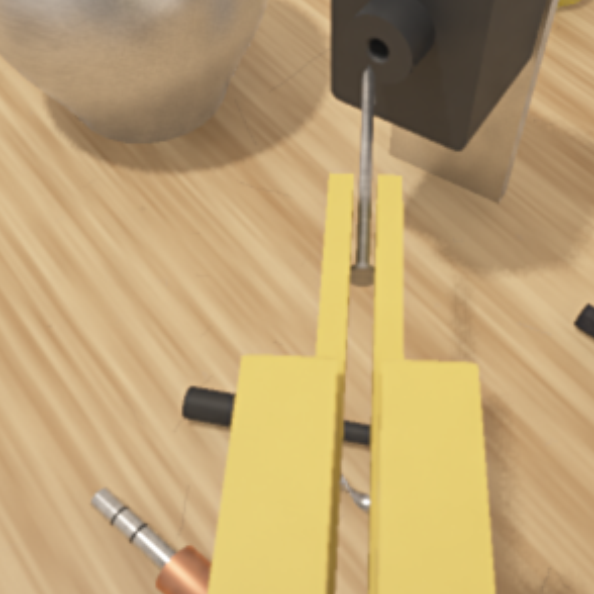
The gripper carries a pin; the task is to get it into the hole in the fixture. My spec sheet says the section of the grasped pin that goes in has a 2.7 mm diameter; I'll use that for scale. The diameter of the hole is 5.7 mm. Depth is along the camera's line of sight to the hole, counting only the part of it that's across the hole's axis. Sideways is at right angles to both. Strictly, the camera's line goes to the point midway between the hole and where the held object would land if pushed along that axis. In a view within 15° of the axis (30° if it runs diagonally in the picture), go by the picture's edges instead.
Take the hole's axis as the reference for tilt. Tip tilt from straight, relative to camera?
18° away from the camera.
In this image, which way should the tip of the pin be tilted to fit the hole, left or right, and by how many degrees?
Right, 24 degrees
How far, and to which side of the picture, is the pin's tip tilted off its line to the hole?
24° to the left
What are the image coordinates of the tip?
(369, 65)
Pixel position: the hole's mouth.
(377, 50)
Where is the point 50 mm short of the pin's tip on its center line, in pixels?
(364, 225)
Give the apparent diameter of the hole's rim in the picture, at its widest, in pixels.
24 px
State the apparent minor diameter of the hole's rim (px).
17 px
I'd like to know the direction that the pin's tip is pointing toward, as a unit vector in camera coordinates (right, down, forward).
[0.04, -0.79, 0.61]
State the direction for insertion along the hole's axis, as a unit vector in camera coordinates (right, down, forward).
[0.53, -0.68, 0.51]
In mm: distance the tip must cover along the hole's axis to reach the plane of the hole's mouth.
5.8 mm
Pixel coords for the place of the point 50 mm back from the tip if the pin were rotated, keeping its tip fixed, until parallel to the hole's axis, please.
(243, 201)
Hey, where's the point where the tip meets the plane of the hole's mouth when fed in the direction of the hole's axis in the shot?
(381, 52)
